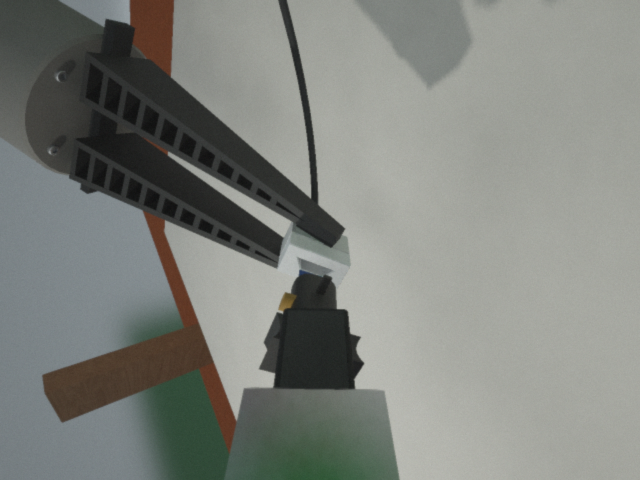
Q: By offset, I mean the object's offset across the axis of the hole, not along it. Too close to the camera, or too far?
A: Too close.

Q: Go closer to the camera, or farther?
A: Farther.
